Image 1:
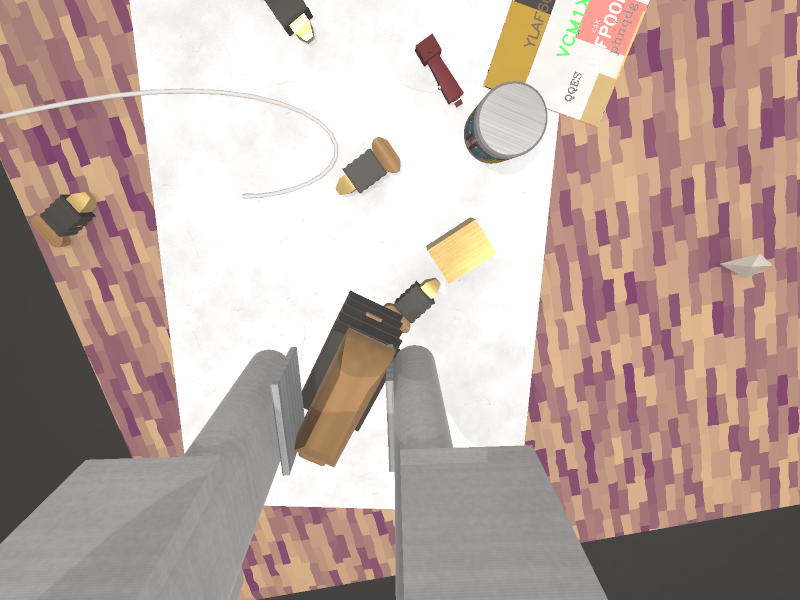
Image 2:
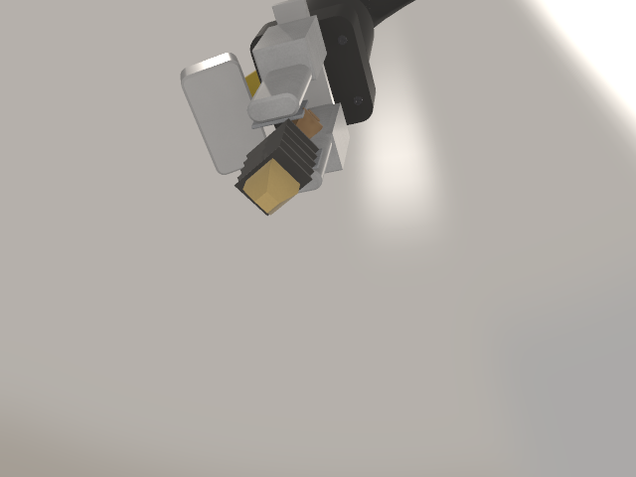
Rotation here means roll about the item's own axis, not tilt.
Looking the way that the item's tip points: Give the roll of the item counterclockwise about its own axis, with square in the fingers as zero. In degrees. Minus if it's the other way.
-28

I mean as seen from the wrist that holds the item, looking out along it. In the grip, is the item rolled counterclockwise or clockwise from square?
clockwise

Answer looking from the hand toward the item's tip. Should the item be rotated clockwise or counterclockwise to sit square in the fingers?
counterclockwise

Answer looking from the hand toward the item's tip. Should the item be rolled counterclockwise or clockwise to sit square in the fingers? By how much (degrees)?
28° counterclockwise
